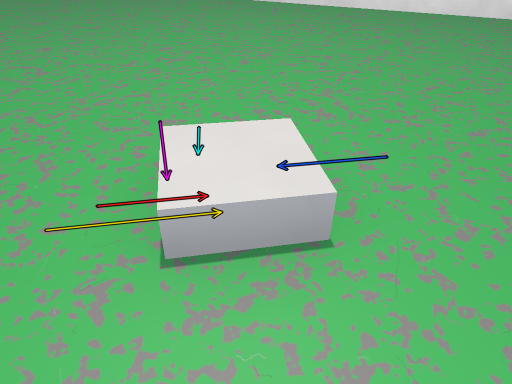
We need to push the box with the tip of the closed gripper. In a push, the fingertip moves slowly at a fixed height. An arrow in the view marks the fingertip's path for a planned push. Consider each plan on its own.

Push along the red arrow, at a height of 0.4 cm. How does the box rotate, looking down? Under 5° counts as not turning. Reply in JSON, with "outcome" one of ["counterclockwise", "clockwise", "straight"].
{"outcome": "straight"}

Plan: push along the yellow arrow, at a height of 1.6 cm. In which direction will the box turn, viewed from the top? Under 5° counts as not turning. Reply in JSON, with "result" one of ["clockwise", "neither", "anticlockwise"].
{"result": "anticlockwise"}

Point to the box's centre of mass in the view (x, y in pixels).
(237, 177)
